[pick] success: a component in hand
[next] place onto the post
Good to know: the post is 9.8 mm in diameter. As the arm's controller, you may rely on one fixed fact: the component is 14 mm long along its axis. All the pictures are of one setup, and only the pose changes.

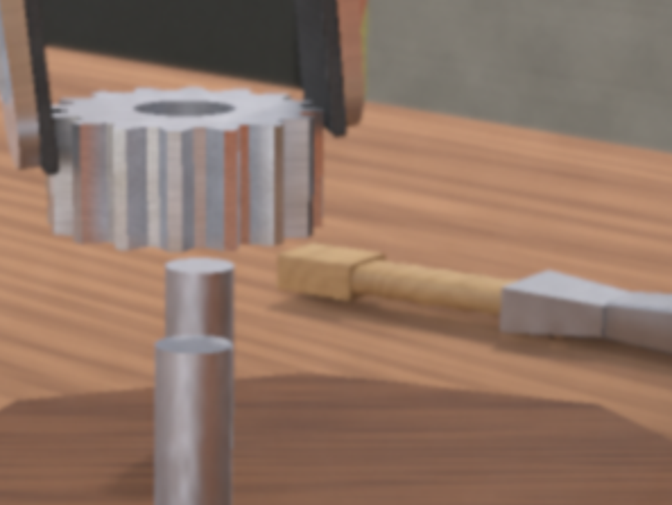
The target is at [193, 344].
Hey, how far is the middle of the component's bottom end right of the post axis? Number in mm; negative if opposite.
-1.0
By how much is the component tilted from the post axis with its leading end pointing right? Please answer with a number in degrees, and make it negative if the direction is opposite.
0
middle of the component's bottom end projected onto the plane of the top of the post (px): [185, 341]

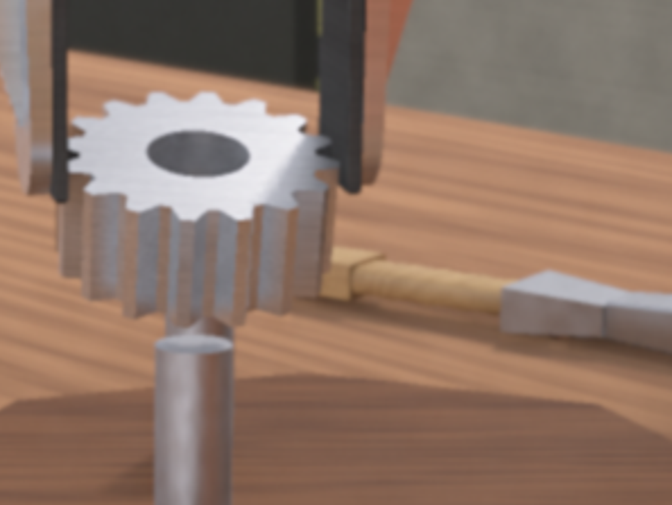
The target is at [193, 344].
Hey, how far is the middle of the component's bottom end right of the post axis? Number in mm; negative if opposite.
0.0
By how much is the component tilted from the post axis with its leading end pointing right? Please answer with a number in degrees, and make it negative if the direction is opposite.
-2
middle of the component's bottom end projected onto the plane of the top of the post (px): [193, 346]

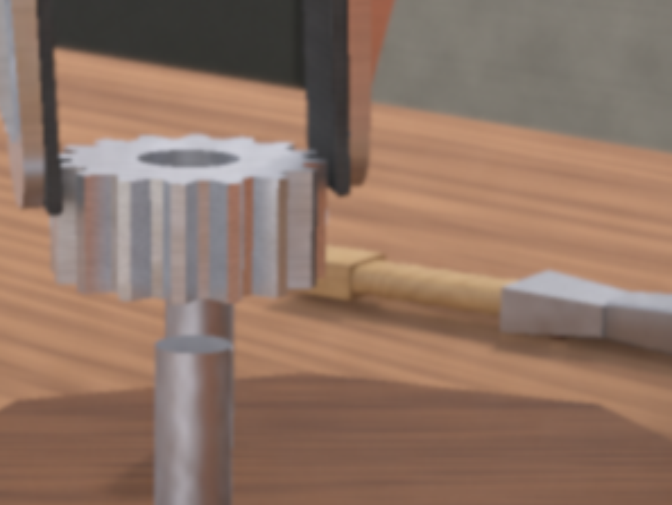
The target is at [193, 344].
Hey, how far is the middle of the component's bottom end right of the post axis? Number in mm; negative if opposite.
-0.6
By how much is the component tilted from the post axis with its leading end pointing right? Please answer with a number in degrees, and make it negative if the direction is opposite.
0
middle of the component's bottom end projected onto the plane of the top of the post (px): [188, 343]

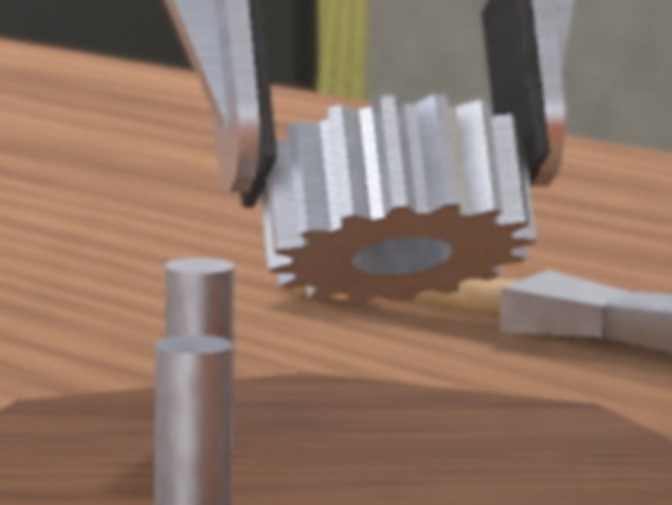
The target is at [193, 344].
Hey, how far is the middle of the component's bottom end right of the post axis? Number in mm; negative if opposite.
26.2
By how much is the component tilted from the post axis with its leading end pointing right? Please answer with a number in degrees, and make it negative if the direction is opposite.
6
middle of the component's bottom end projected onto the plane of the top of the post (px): [400, 332]

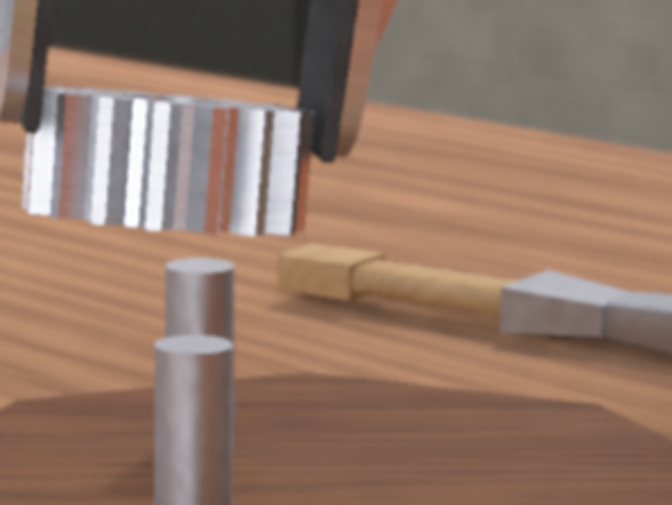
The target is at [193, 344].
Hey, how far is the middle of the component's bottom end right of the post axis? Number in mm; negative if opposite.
-3.6
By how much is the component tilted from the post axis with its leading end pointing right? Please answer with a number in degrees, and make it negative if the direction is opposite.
-4
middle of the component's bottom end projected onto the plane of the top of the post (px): [164, 357]

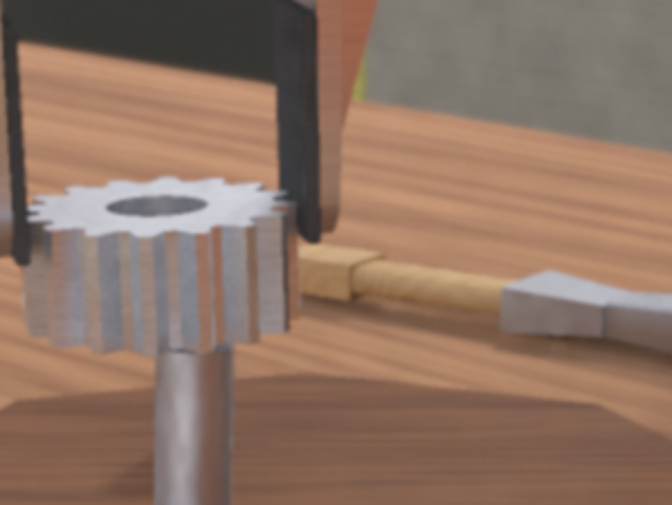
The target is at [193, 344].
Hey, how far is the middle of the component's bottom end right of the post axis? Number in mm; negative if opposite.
-3.9
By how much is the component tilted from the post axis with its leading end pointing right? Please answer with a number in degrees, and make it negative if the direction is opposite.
2
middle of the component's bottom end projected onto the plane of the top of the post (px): [162, 350]

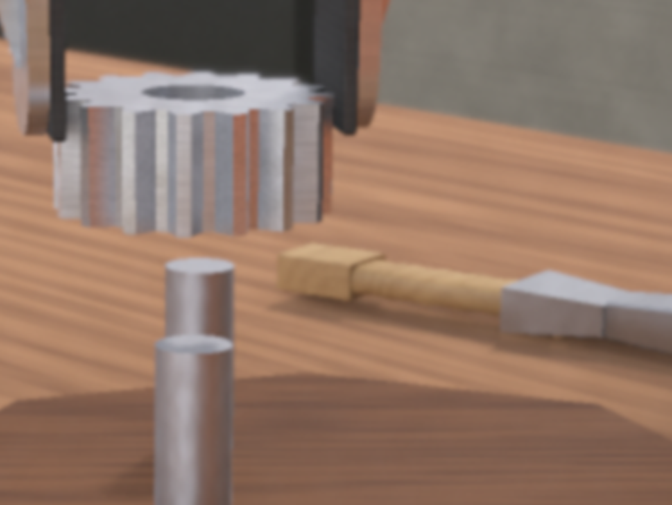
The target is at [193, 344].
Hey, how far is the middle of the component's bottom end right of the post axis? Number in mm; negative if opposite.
0.0
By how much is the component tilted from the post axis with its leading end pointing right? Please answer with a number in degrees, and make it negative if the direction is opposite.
0
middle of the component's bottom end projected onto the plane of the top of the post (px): [193, 344]

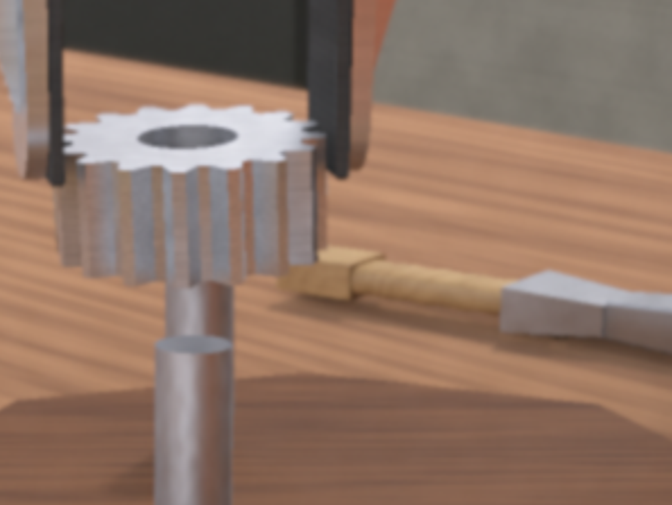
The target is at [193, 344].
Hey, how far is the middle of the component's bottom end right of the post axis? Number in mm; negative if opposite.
-0.2
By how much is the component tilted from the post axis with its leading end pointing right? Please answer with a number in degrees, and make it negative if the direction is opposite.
2
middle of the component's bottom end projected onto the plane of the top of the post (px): [192, 333]
